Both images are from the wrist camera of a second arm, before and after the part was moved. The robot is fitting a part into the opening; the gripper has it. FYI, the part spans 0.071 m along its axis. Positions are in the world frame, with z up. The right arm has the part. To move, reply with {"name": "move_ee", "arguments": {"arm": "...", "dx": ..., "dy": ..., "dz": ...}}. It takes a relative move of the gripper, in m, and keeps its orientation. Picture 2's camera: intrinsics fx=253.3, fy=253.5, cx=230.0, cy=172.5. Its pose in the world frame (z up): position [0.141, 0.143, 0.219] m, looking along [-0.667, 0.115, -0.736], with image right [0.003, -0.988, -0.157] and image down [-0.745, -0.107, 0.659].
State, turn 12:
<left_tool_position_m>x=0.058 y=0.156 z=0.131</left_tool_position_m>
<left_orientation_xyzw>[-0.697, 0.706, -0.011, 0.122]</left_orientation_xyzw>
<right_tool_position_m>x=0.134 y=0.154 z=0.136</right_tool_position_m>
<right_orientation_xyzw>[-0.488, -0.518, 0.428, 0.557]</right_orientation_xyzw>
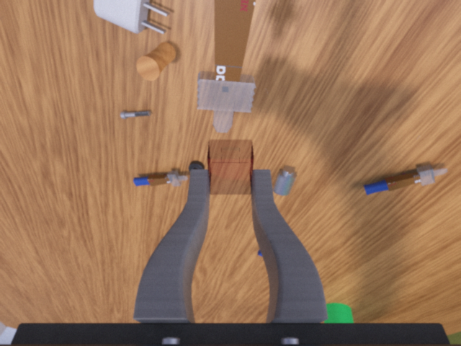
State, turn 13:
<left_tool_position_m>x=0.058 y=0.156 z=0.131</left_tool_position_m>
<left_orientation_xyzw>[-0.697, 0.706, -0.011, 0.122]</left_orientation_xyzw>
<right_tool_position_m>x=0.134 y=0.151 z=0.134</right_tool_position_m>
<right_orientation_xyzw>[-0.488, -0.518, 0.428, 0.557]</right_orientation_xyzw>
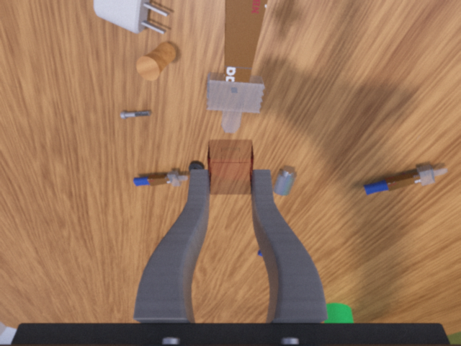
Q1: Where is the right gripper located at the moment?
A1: x=0.134 y=0.151 z=0.134

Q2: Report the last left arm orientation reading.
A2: [-0.697, 0.706, -0.011, 0.122]

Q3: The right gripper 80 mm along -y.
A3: {"name": "move_ee", "arguments": {"arm": "right", "dx": 0.000, "dy": -0.080, "dz": 0.000}}

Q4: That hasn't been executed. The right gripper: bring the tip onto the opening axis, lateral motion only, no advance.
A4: {"name": "move_ee", "arguments": {"arm": "right", "dx": 0.000, "dy": 0.000, "dz": -0.004}}
